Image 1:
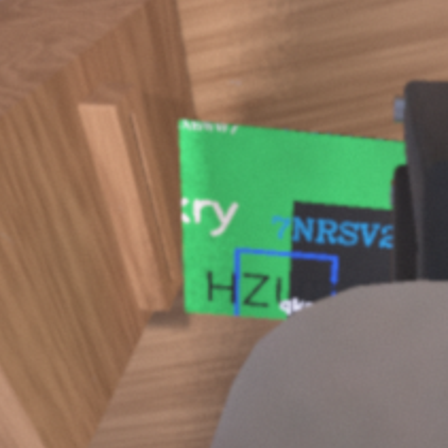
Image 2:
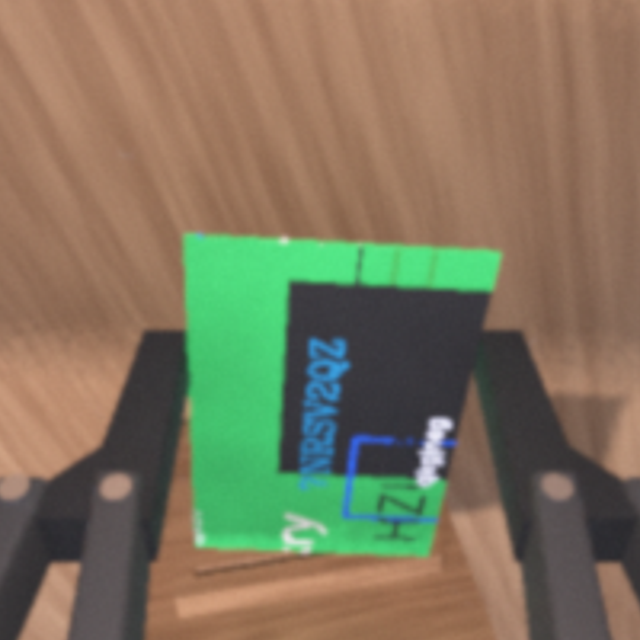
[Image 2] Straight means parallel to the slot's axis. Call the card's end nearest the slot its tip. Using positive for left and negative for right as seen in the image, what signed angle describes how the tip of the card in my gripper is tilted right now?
4°
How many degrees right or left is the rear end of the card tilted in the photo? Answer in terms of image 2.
4° right.
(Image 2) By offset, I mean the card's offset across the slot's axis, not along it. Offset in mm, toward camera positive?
5.3 mm
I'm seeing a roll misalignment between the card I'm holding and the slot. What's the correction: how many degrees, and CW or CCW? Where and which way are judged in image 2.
11° CCW
